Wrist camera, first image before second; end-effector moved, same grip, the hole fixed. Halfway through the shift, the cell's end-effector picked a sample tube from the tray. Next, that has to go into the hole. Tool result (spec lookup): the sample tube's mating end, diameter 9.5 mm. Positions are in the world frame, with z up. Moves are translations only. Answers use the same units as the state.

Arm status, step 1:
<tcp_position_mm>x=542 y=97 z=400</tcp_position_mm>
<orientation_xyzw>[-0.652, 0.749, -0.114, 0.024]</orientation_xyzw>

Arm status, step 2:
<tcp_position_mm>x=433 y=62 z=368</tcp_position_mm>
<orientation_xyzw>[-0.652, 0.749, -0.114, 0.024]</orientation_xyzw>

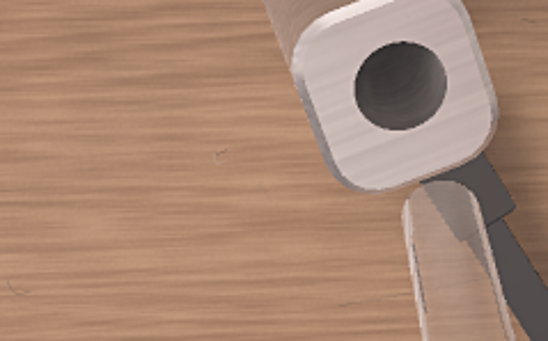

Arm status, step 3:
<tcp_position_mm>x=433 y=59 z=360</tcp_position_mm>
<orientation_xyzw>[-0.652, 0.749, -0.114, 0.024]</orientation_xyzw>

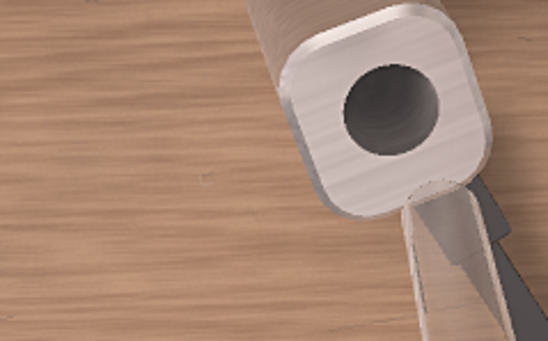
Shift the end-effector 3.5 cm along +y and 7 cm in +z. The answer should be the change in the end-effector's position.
x=0 y=35 z=70
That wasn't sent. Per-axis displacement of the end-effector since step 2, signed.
x=0 y=-3 z=-8
